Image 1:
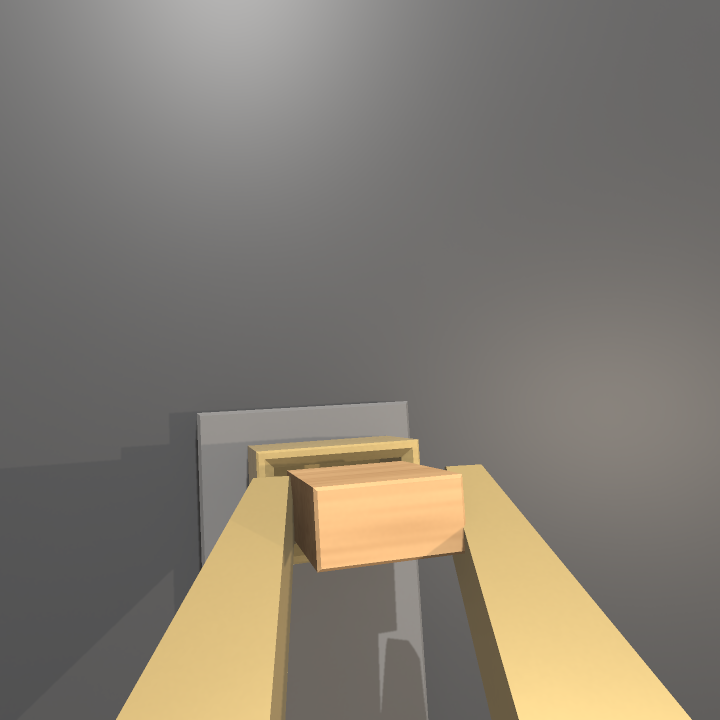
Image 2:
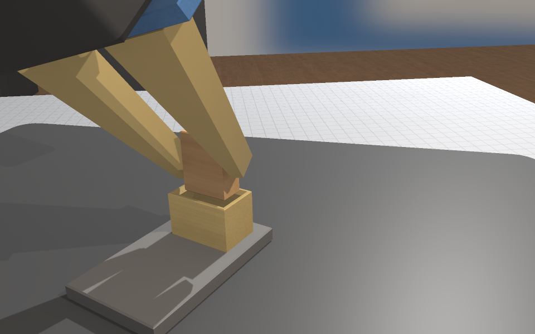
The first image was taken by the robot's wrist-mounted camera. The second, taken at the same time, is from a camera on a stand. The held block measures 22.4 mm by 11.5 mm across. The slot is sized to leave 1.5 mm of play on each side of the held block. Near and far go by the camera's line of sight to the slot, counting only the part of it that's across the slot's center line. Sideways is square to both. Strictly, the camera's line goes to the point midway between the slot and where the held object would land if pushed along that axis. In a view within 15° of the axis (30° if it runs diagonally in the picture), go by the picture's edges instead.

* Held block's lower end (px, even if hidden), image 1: (347, 495)
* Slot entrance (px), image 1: (343, 501)
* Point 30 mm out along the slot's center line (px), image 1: (393, 532)
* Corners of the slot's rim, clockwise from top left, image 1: (274, 468), (404, 457), (409, 532), (278, 548)
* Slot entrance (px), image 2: (209, 192)
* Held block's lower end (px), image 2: (212, 191)
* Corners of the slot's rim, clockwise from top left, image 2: (178, 192), (198, 180), (241, 192), (222, 204)
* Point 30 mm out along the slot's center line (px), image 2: (205, 129)
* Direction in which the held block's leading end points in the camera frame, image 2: [0.02, 0.92, 0.38]
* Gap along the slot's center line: 0.3 mm
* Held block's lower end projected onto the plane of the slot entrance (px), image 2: (212, 191)
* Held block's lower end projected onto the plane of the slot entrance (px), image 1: (346, 495)
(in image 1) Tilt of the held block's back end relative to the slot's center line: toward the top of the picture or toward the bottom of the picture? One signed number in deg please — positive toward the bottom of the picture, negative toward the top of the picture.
0
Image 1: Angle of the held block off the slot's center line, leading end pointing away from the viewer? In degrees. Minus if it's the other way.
1
